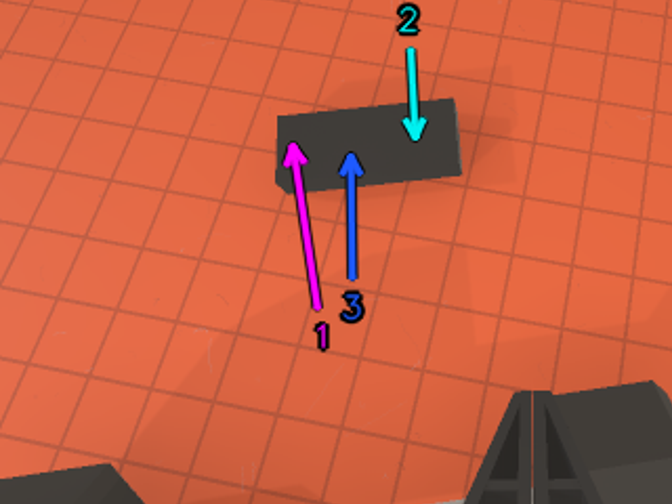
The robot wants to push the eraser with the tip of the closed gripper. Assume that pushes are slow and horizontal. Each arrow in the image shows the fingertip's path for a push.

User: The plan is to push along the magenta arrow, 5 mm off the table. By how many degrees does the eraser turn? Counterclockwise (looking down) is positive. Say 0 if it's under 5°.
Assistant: -29
